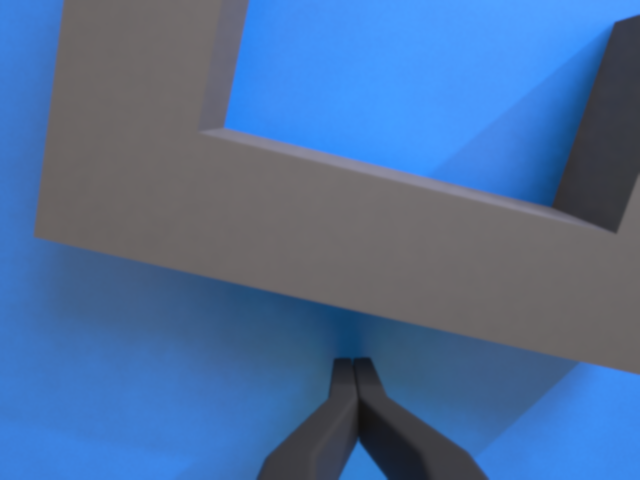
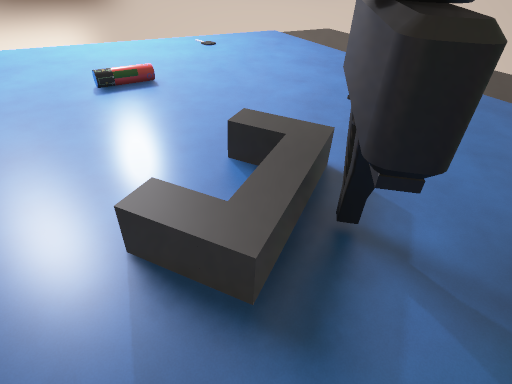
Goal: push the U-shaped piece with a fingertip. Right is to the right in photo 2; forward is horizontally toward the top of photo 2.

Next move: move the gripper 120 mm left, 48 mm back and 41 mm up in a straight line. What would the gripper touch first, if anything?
The U-shaped piece
